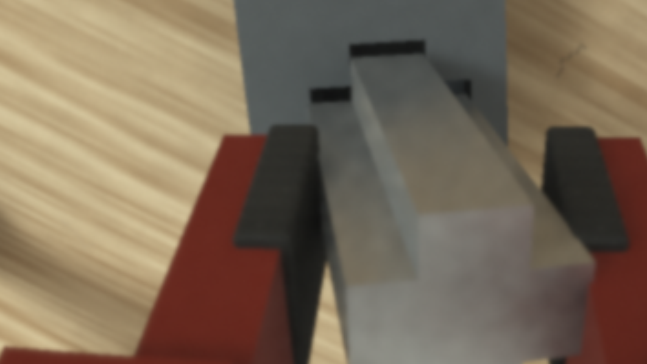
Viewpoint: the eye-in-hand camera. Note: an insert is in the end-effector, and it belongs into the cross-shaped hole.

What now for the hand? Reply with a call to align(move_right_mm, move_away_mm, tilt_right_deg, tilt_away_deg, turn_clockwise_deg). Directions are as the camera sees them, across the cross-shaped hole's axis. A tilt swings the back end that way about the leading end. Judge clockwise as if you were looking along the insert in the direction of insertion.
align(0.5, -0.8, -9, 2, -3)
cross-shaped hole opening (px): (392, 119)
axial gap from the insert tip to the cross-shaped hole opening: 0.33 cm
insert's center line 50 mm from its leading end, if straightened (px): (380, 331)
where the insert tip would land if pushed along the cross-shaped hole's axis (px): (388, 124)
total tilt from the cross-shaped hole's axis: 10 deg
